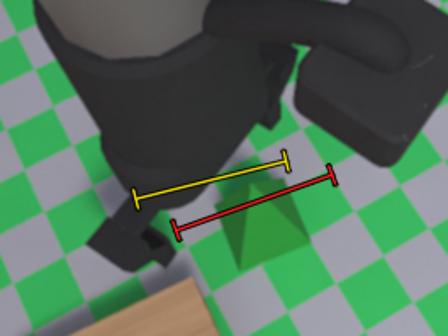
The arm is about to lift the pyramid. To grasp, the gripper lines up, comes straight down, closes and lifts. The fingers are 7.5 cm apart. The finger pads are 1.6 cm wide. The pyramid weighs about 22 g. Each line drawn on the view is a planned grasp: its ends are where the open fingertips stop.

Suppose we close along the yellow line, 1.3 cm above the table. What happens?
The fingers miss it, and close on air.
